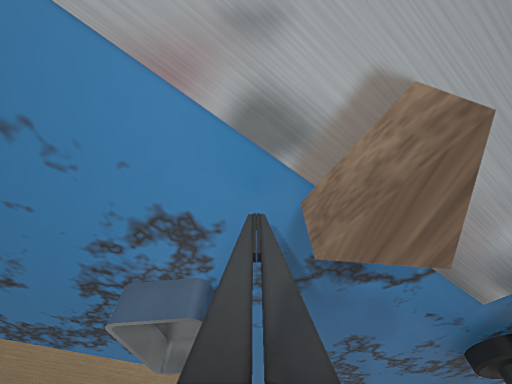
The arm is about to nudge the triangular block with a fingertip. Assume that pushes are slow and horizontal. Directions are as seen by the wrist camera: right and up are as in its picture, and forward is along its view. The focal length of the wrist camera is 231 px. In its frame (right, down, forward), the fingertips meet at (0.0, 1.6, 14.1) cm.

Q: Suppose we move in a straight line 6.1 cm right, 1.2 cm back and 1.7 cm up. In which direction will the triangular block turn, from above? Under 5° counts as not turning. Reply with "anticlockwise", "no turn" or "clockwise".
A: anticlockwise

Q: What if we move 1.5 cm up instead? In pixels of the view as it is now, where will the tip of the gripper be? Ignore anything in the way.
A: (256, 193)

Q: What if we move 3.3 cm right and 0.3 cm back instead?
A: (311, 218)
